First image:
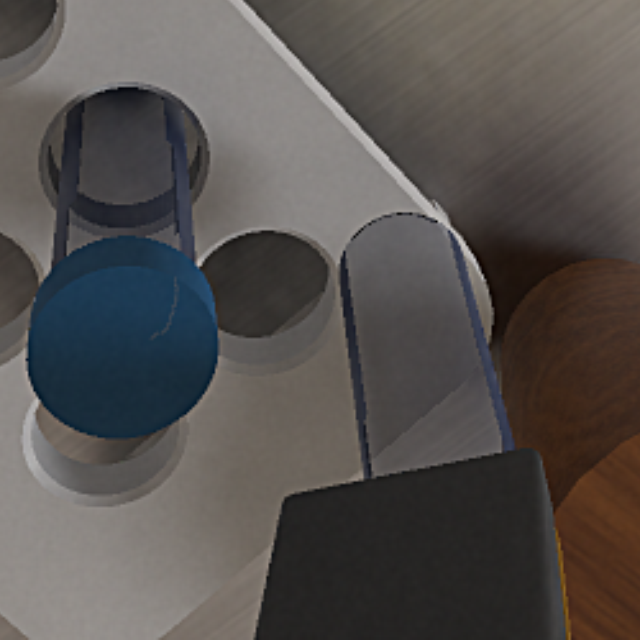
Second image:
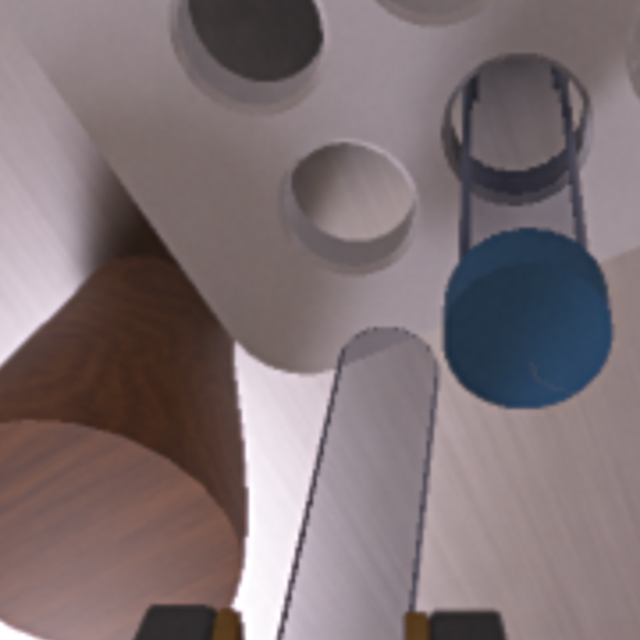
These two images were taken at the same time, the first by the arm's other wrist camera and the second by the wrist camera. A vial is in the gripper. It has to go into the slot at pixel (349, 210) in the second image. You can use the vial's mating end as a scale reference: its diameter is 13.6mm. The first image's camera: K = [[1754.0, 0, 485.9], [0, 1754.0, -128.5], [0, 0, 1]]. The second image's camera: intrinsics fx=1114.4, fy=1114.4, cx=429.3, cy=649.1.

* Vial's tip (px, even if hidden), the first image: (401, 265)
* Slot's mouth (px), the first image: (263, 301)
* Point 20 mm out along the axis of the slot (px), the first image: (277, 390)
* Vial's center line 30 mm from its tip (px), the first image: (431, 423)
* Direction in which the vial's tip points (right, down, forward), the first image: [-0.14, -0.27, 0.95]
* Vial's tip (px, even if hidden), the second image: (389, 369)
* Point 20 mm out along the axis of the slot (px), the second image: (335, 296)
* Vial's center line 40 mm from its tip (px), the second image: (356, 569)
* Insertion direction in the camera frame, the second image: [0.03, -0.76, 0.65]
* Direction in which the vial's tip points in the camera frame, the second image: [0.06, -0.71, 0.70]
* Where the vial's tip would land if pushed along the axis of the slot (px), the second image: (393, 318)
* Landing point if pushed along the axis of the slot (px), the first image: (385, 220)
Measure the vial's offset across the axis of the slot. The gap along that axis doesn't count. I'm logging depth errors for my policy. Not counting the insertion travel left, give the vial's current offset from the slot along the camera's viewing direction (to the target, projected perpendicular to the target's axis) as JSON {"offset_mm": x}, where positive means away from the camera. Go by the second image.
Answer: {"offset_mm": 14.8}
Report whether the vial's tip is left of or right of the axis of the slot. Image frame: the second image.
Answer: Right
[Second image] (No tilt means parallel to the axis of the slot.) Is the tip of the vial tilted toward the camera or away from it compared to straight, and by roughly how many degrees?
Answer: Away from the camera, 3°
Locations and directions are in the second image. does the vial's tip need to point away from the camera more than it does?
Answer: no
